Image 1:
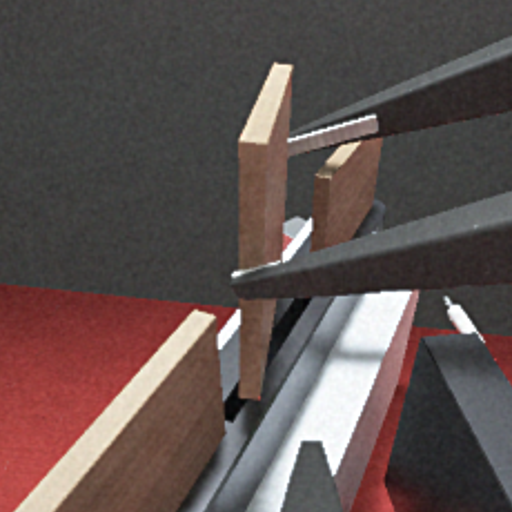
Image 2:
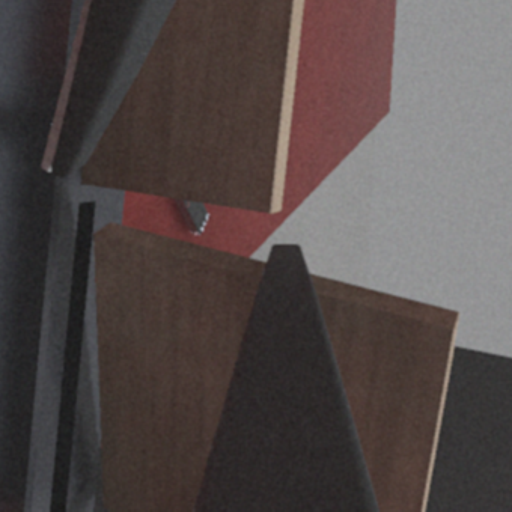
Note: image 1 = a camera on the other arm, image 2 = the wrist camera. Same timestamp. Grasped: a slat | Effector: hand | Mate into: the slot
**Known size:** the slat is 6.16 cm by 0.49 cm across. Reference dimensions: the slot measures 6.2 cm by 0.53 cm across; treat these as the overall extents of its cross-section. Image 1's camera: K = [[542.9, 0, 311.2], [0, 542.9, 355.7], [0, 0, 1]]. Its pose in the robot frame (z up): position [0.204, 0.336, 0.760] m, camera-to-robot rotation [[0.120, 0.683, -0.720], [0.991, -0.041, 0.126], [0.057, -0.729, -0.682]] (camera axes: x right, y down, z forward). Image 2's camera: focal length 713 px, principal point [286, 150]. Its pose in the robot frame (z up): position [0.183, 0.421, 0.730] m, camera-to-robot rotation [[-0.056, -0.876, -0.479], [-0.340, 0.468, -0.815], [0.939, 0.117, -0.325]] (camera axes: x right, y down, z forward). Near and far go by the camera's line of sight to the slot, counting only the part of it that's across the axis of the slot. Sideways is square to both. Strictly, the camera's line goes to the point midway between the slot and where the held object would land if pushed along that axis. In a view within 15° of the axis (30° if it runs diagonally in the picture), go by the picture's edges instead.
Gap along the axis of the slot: 5.2 mm
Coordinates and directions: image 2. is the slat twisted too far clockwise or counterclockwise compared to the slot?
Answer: counterclockwise
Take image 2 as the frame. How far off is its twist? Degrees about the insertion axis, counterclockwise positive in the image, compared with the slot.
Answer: +18
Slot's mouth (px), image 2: [71, 367]
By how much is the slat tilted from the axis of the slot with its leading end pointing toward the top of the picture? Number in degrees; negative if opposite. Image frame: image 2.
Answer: 4
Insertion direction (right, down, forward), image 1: [-0.06, 0.73, 0.68]
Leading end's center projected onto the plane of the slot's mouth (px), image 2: [82, 368]
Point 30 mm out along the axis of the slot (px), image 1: [274, 255]
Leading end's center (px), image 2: [105, 374]
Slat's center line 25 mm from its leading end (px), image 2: [226, 414]
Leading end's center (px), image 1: [263, 324]
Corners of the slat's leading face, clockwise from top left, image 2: [92, 233], [109, 221], [116, 489], [102, 507]
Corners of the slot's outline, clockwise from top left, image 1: [303, 284], [318, 288], [232, 423], [213, 416]
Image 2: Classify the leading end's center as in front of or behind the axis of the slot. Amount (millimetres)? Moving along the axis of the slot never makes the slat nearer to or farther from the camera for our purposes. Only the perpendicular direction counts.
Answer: Behind, 3.7 mm
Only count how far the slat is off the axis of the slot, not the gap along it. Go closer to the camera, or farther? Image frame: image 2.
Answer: Closer.
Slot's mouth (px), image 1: [273, 344]
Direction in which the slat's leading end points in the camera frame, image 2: [-0.93, -0.19, 0.32]
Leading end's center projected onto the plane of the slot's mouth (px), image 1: [263, 338]
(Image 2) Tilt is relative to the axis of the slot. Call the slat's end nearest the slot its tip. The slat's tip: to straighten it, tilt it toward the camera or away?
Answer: Away, by 2°.
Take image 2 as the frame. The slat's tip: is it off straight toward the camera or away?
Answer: Toward, by 2°.
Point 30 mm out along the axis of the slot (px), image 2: [218, 405]
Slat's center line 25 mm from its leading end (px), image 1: [266, 245]
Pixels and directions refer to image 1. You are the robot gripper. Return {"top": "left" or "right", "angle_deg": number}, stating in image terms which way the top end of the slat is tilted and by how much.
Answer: {"top": "right", "angle_deg": 2}
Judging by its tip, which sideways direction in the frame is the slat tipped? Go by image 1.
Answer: Left
